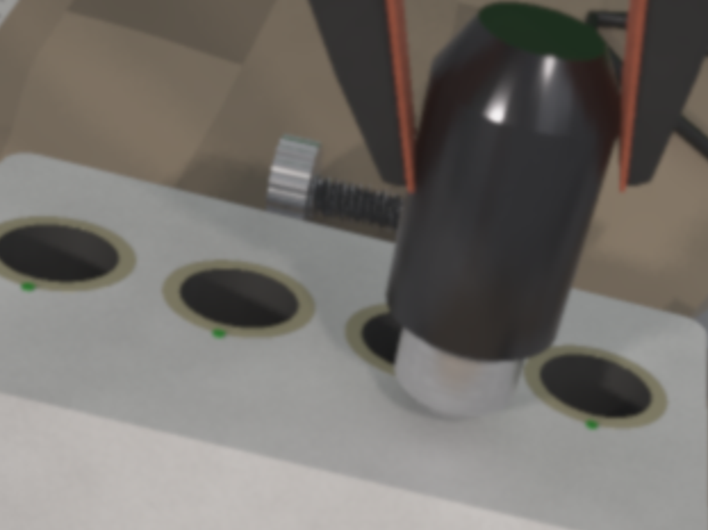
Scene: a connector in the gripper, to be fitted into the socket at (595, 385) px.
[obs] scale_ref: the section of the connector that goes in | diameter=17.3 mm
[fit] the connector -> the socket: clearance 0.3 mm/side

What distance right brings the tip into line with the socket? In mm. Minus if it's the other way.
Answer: 20.2
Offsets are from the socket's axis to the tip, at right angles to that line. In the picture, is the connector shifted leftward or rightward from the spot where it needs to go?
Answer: It's shifted leftward.
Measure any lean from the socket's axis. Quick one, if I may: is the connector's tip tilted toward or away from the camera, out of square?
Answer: Away
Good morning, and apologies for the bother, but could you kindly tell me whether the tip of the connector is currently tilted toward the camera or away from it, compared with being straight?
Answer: Away
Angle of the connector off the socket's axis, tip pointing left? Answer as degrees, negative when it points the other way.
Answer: 1
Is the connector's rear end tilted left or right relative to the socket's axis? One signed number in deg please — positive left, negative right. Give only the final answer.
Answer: -1
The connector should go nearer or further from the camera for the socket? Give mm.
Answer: Further, 17.5 mm.
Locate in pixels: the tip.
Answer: (451, 392)
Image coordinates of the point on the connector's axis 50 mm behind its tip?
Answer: (537, 51)
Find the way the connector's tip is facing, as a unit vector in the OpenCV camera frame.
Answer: [-0.23, 0.72, 0.65]
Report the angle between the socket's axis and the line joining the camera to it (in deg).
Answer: 60°
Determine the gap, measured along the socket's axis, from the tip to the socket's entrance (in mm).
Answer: 2.9 mm
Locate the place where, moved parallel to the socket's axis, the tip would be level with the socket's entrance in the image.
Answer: (448, 410)
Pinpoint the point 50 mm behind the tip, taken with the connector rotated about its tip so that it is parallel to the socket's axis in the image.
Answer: (529, 42)
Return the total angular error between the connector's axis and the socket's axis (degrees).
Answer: 3°
